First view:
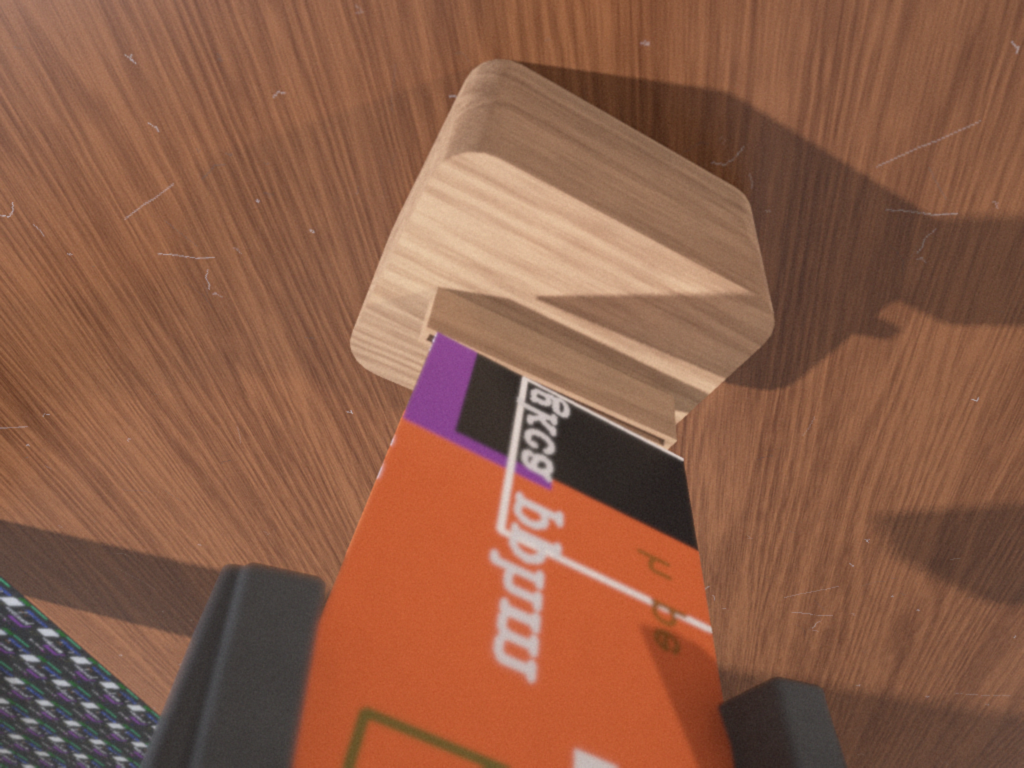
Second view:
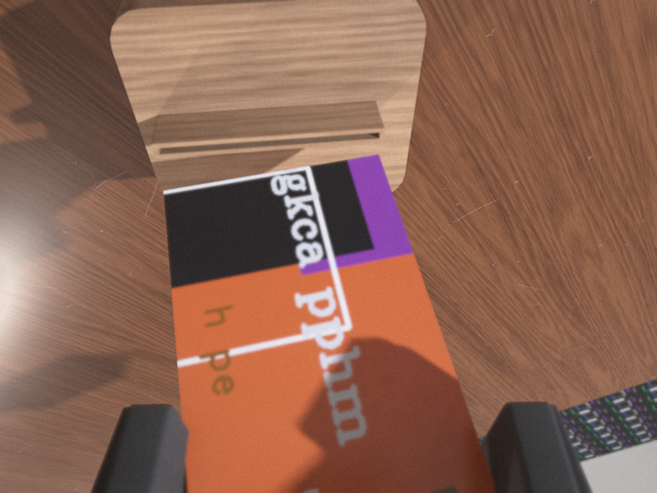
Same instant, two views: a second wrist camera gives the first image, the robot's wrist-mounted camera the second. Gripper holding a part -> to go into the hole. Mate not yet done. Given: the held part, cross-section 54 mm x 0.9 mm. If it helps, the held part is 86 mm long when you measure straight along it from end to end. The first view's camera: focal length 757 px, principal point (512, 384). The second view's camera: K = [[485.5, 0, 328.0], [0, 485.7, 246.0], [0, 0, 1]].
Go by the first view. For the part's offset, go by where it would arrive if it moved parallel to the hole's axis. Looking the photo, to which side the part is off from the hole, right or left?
Right
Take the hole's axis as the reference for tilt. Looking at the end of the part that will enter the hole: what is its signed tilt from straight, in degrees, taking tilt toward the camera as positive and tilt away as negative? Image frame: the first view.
-14°
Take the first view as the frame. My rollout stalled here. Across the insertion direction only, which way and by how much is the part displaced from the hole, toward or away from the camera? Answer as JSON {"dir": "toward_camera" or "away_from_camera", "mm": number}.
{"dir": "toward_camera", "mm": 4.4}
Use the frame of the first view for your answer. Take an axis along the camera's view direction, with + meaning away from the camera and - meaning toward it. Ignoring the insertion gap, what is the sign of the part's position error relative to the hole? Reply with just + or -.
-
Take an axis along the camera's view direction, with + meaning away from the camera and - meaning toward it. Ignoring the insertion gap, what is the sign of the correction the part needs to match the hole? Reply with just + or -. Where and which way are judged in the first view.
+
